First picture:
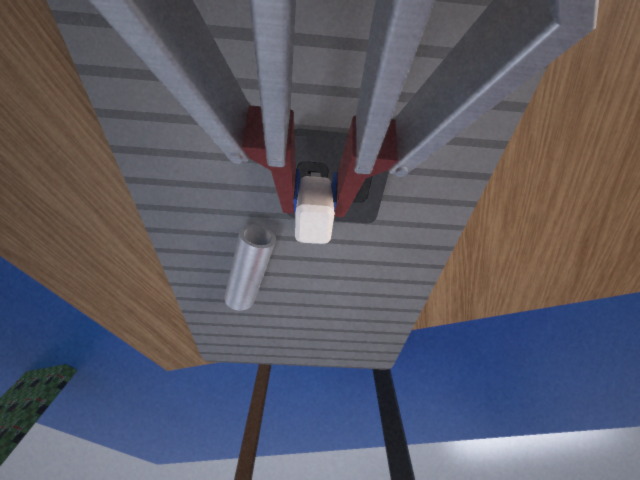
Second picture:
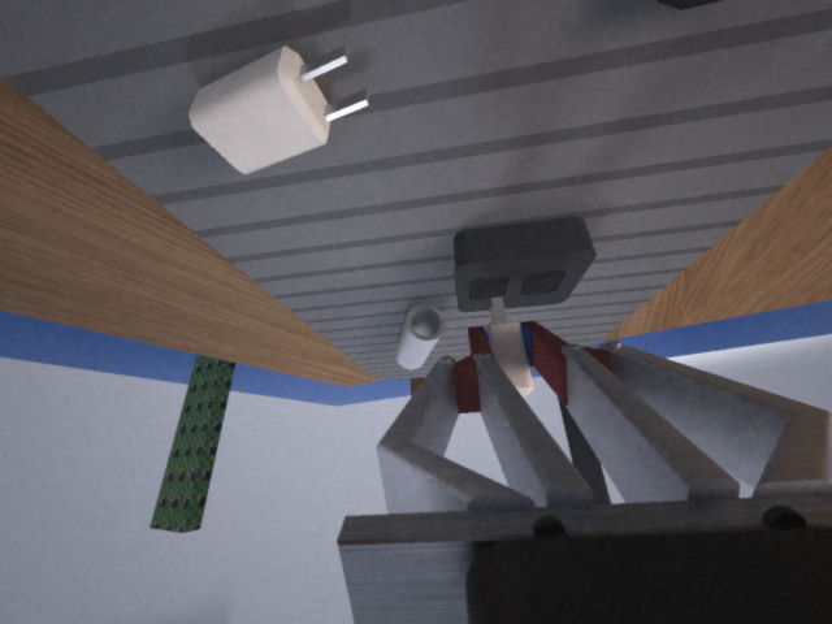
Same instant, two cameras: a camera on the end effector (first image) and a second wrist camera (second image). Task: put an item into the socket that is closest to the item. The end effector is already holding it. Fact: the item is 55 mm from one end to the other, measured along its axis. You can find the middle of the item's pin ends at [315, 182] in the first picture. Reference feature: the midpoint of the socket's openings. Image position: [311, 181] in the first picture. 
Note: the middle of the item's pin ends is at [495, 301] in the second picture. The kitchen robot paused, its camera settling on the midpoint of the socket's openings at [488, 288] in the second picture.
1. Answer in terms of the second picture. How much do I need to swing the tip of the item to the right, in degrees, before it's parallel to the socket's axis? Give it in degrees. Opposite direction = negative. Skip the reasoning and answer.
1
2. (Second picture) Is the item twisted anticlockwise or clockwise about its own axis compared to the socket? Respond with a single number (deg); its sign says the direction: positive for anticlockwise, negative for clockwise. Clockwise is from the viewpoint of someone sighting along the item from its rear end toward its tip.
0
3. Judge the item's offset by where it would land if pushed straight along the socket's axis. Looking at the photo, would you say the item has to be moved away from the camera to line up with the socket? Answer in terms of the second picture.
Yes
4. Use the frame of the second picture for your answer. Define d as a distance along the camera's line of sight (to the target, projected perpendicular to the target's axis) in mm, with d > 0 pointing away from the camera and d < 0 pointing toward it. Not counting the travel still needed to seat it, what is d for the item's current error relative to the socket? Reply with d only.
-3.7
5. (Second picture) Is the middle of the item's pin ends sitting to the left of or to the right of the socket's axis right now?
Right
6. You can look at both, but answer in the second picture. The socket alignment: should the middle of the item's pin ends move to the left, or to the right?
Left
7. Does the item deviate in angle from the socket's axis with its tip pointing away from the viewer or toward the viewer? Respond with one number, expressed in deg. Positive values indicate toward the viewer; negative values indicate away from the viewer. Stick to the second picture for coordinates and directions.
2
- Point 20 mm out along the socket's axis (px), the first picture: [310, 192]
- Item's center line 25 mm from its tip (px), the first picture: [314, 199]
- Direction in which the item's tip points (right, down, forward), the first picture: [-0.01, -0.62, 0.79]
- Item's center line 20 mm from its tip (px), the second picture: [501, 333]
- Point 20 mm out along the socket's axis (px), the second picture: [492, 318]
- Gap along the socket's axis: 1.14 cm
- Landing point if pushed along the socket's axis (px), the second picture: [492, 285]
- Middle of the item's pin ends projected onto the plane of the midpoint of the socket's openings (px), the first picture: [315, 176]
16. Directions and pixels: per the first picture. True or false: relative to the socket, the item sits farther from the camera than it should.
False
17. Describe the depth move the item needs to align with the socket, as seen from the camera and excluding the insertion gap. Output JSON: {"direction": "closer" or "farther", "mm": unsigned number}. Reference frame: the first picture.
{"direction": "farther", "mm": 4.1}
